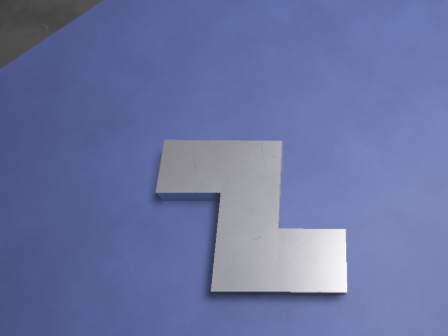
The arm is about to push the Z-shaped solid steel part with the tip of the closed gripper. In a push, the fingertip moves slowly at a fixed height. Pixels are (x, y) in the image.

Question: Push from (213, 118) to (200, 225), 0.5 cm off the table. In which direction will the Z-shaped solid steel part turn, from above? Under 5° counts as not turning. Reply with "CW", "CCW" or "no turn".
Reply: CCW
